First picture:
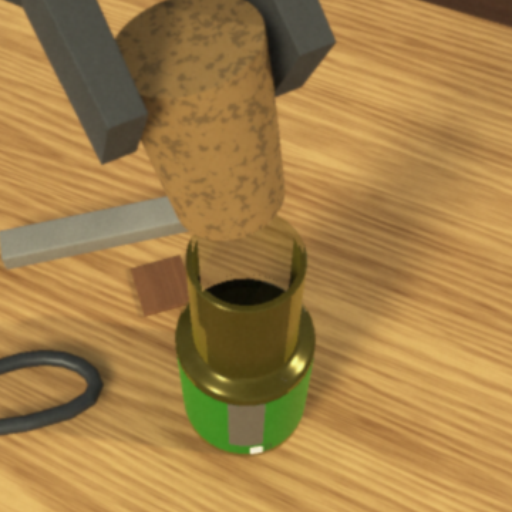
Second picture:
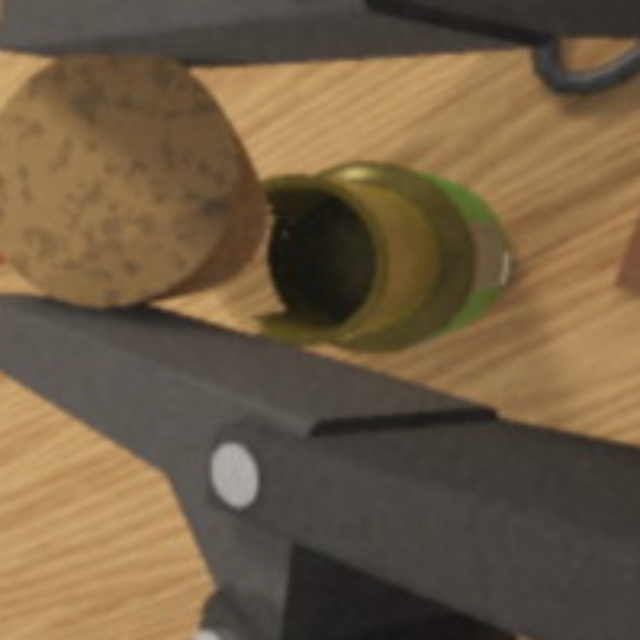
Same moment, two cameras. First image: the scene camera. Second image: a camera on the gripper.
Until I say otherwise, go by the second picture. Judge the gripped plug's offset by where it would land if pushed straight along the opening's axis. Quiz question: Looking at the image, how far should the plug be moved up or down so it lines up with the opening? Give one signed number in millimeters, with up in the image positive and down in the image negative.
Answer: -7.8 mm

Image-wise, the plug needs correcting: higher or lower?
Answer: Lower

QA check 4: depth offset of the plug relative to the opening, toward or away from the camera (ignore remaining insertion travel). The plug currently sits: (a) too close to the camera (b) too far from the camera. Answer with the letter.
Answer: b

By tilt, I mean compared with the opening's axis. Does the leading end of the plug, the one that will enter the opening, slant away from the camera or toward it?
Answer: away

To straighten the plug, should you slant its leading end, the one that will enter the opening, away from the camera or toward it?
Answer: toward

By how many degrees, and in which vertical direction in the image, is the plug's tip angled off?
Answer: 4.3° down
